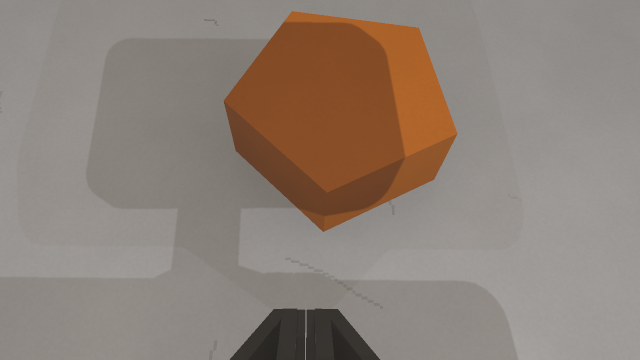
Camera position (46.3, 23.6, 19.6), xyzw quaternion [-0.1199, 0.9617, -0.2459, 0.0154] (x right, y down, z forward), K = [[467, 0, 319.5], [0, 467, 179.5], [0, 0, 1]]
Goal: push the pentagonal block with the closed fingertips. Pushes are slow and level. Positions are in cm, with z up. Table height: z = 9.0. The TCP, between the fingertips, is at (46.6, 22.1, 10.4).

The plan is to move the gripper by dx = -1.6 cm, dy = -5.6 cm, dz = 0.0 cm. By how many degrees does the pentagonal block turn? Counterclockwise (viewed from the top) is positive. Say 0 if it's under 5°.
24

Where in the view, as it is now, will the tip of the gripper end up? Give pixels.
(427, 122)

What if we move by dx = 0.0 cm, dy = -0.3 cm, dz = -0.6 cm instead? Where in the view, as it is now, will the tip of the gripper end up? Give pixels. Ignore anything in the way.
(309, 330)
